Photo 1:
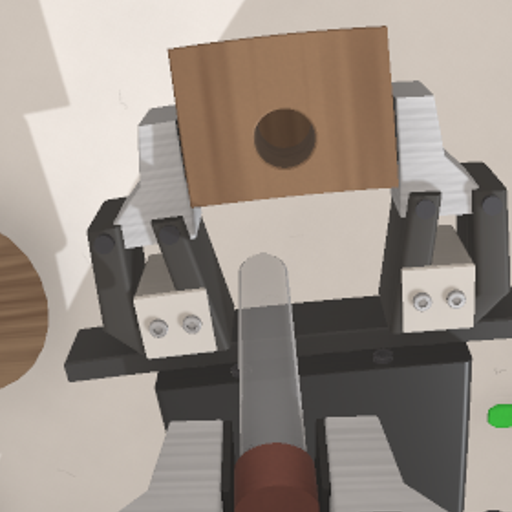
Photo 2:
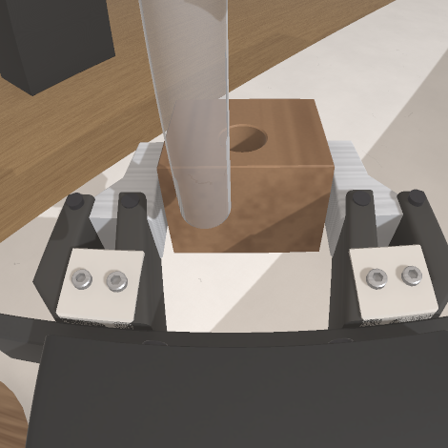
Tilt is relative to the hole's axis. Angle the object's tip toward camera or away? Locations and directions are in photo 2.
toward
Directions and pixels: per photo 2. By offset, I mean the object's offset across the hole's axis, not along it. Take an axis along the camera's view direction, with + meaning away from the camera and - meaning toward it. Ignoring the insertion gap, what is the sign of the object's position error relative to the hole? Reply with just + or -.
-
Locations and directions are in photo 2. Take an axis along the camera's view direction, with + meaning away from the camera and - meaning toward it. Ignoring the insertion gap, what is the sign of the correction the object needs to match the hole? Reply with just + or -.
+
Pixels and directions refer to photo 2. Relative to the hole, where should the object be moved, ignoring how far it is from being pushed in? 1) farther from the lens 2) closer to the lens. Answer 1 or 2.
1
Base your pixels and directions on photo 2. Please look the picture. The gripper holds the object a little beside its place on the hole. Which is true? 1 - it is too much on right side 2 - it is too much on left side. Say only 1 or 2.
2
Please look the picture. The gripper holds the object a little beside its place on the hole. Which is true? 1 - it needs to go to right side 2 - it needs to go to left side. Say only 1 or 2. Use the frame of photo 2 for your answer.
1
